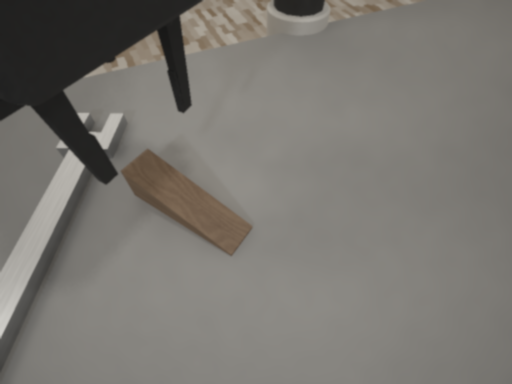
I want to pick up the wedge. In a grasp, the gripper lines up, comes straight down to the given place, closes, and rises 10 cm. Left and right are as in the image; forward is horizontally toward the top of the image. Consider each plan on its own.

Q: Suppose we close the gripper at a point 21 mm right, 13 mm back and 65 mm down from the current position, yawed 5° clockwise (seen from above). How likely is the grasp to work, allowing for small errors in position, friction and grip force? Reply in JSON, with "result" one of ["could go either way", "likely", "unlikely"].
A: {"result": "likely"}

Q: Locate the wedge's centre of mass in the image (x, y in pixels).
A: [175, 195]

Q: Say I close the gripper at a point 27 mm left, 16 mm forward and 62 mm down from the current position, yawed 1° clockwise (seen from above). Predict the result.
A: It's held firmly, and lifts cleanly.

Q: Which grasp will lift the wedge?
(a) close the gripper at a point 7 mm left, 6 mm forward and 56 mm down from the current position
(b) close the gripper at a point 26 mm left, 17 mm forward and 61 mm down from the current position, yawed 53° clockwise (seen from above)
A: (a)

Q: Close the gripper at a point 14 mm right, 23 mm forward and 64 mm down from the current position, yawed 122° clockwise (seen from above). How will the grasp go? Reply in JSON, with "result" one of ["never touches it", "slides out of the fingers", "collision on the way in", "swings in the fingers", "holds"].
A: {"result": "collision on the way in"}
